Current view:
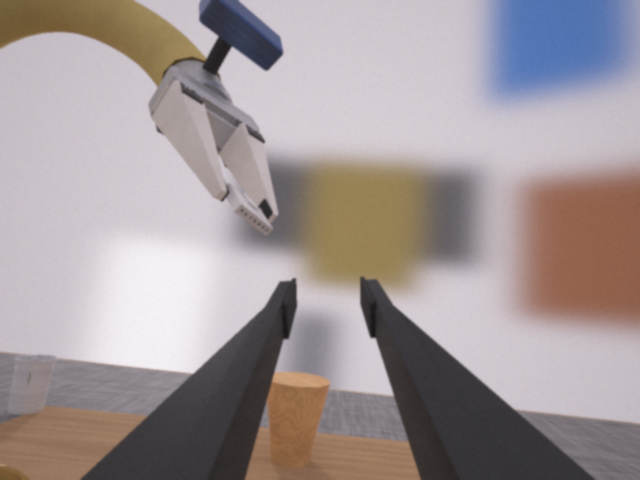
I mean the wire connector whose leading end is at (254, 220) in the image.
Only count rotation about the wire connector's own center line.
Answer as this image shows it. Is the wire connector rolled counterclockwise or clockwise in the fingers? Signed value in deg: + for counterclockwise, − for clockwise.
-14
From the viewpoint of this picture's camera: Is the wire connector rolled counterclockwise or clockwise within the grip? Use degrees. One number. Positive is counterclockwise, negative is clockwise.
-14
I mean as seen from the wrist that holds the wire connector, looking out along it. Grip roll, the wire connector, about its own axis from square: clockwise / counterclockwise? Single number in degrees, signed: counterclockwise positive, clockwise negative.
14
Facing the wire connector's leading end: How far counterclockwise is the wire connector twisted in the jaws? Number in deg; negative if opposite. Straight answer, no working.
-14
